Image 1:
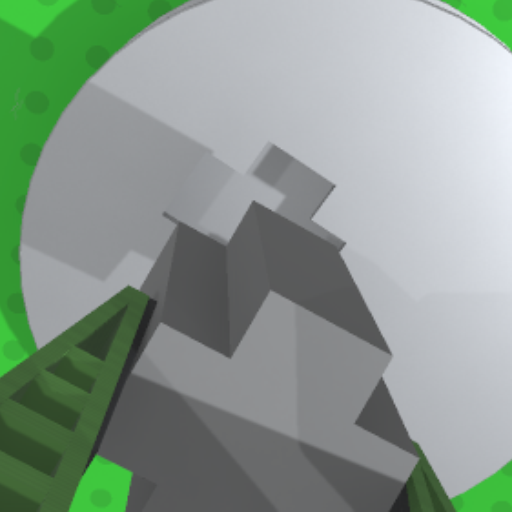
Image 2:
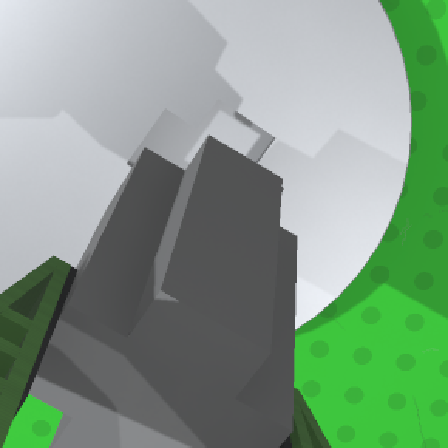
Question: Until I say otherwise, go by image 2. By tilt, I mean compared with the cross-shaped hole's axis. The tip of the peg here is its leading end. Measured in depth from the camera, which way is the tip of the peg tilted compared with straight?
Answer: Toward the camera

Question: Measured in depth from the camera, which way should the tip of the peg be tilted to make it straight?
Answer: Away from the camera

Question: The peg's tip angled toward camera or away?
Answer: toward

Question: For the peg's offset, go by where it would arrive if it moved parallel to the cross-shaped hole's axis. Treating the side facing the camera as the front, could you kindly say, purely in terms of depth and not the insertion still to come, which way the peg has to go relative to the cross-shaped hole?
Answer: Toward the back

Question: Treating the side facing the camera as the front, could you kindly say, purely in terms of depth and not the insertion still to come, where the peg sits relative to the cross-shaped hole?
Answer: In front of it

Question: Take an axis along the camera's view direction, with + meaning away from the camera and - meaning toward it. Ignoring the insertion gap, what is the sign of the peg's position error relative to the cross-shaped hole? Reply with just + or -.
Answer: -

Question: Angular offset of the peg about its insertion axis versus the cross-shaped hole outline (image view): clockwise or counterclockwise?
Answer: counterclockwise

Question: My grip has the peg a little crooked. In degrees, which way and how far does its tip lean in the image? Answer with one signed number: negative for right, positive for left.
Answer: -6°
